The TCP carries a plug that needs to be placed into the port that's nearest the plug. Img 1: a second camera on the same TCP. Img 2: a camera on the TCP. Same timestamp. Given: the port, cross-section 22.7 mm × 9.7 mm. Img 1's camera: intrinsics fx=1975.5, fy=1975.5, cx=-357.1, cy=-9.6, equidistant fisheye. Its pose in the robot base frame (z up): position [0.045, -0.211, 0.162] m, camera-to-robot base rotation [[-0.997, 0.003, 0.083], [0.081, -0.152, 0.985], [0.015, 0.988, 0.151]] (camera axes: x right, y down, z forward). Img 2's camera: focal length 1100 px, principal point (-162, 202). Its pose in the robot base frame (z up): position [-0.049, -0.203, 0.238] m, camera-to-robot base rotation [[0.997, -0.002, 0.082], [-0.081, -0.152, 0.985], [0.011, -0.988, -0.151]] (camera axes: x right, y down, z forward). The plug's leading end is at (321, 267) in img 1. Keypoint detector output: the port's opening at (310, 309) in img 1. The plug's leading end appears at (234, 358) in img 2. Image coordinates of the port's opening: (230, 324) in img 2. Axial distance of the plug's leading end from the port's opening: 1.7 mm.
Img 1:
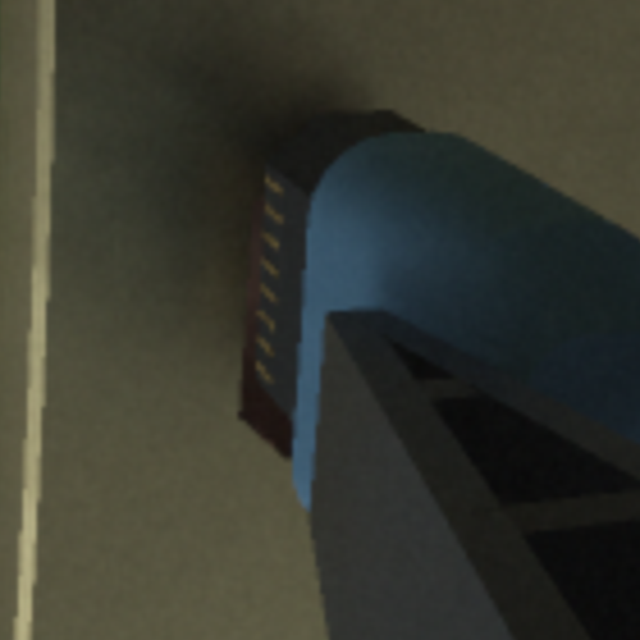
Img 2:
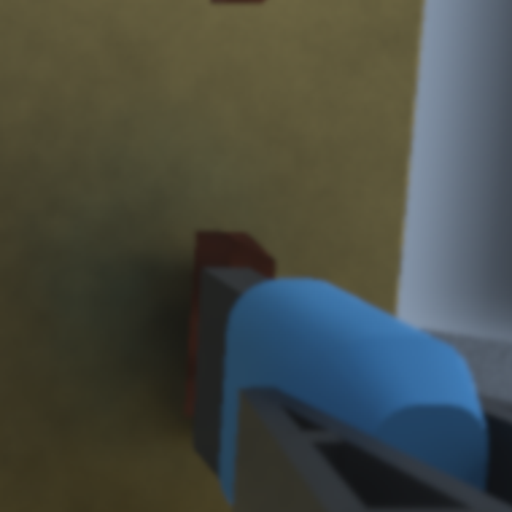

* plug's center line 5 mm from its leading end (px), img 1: (345, 288)
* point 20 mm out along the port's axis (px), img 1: (412, 407)
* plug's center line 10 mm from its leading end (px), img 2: (267, 385)
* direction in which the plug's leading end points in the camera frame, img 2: [0.00, -0.15, 0.99]
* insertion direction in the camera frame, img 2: [0.00, -0.15, 0.99]
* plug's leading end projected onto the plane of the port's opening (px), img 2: (229, 354)
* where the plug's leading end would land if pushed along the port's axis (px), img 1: (313, 260)
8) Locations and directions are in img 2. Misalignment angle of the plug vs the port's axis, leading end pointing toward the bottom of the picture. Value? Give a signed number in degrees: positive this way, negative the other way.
0
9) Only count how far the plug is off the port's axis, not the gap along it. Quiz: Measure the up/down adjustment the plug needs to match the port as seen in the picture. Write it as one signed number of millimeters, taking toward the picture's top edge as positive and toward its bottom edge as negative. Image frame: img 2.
+4 mm
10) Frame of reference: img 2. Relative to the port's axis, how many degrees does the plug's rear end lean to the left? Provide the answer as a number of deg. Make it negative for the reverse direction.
0
